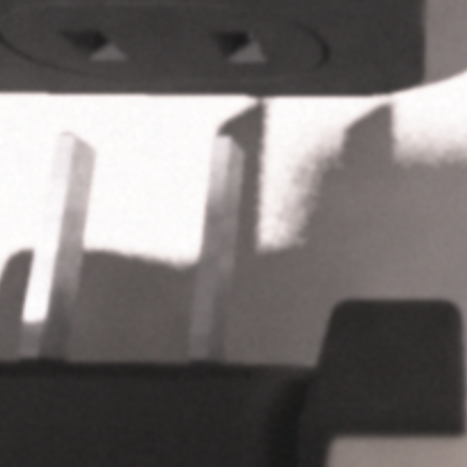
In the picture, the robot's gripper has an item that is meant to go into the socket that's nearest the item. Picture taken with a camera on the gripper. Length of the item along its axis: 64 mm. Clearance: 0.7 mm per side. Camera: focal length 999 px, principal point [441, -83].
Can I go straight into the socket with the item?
Yes. It's lined up and straight, so push it straight in.
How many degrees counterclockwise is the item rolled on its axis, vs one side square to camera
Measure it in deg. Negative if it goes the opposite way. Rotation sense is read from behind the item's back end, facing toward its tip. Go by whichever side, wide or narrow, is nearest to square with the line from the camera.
16
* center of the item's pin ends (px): [153, 139]
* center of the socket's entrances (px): [165, 46]
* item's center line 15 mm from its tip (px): [128, 331]
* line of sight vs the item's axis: 78°
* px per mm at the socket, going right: 11.7
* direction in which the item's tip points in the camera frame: [0.01, -0.91, 0.42]
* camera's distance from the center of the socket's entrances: 9.2 cm
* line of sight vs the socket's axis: 73°
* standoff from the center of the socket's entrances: 8.2 mm
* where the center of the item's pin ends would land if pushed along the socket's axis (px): [166, 46]
